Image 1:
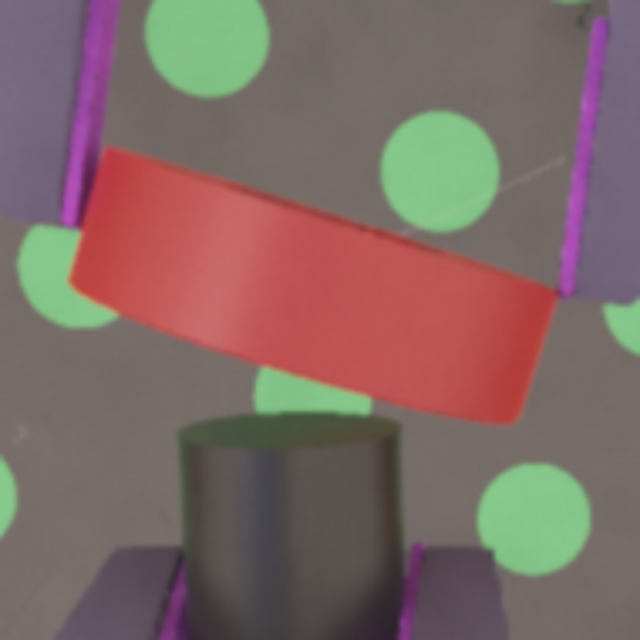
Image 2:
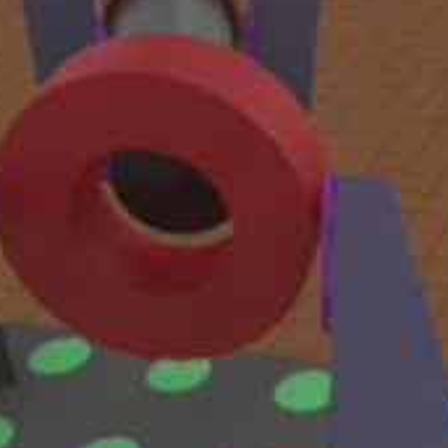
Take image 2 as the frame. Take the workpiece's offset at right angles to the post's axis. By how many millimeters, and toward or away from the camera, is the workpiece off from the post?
2 mm toward the camera.
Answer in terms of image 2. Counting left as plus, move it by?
-1 mm
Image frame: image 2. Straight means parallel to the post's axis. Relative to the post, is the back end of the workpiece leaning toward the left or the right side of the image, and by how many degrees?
Toward the left side, 18 degrees
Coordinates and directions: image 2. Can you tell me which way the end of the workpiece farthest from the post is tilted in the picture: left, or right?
Left
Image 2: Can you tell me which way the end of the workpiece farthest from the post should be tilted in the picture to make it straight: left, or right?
Right
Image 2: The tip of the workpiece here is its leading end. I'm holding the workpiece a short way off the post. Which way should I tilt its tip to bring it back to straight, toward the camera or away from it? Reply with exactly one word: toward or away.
away
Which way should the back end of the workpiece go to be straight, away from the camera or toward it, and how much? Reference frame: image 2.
Toward the camera, 4 degrees.
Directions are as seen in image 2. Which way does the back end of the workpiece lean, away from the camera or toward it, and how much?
Away from the camera, 4 degrees.
